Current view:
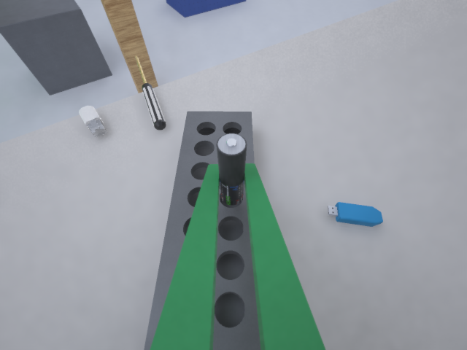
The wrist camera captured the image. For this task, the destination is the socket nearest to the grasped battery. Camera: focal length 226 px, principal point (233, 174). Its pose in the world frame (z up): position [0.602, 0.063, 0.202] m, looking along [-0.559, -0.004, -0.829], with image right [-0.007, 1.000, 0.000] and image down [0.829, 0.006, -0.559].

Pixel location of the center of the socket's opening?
(231, 197)

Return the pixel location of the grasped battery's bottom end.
(232, 195)

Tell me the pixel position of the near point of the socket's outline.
(231, 207)

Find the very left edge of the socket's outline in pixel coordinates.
(219, 197)

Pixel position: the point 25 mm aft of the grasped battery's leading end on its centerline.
(231, 173)

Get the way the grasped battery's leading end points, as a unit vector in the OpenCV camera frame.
[0.00, 0.56, 0.83]

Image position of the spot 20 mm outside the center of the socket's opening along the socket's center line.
(231, 181)

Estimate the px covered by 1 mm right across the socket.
1.4

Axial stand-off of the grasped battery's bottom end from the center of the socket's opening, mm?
9.4 mm

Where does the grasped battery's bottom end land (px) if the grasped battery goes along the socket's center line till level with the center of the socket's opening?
(232, 202)

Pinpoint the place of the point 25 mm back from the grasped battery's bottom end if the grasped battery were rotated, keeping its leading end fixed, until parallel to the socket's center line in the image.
(231, 174)

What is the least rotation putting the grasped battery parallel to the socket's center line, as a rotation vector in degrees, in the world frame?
[0, 0, 0]

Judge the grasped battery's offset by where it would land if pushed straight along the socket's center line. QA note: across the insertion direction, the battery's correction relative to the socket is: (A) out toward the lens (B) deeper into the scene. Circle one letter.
B

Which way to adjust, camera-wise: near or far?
Far.

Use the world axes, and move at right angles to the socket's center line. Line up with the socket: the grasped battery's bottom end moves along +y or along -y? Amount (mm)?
-y, 0.7 mm

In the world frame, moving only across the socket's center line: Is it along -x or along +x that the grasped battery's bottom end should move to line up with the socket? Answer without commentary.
-x

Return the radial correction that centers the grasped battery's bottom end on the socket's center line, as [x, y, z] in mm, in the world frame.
[-4.0, -0.7, 0.0]

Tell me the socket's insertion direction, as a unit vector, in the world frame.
[0.00, 0.00, -1.00]
